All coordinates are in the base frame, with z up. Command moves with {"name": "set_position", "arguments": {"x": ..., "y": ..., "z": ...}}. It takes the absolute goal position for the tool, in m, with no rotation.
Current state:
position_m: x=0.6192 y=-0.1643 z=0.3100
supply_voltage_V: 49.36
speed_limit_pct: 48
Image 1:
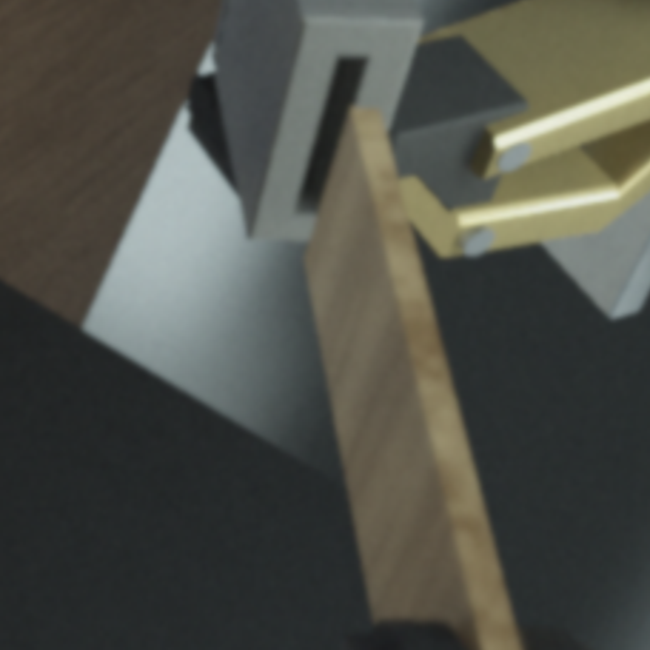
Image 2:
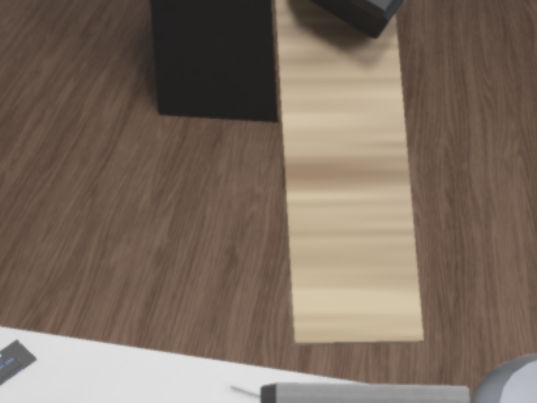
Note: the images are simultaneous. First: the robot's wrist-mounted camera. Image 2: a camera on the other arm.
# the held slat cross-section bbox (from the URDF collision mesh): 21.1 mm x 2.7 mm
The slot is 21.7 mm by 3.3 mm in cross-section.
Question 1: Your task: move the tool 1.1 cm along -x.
{"name": "set_position", "arguments": {"x": 0.6082, "y": -0.1643, "z": 0.3100}}
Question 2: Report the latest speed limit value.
48%
